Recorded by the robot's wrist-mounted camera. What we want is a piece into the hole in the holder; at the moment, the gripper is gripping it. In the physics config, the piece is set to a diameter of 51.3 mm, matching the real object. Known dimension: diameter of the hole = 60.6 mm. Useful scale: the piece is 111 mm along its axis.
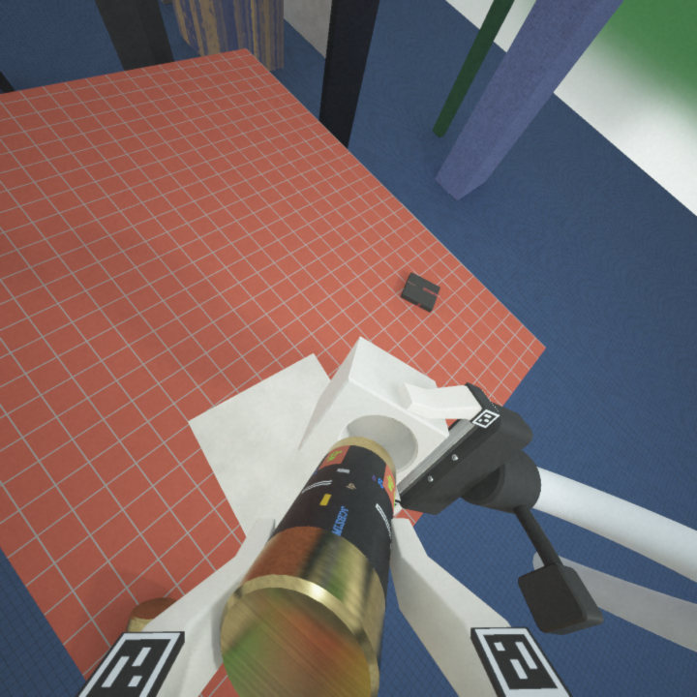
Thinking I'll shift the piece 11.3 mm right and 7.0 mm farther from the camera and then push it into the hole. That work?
No. Swing the piece's tail end 6° right and 20° farther from the camera, pivoting on its leading end. Then make that move, and guide it straight in.
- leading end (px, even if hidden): [359, 471]
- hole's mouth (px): [377, 447]
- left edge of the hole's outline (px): [340, 441]
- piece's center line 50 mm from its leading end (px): [341, 520]
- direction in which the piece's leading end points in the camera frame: [0.22, -0.07, 0.97]
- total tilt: 21°
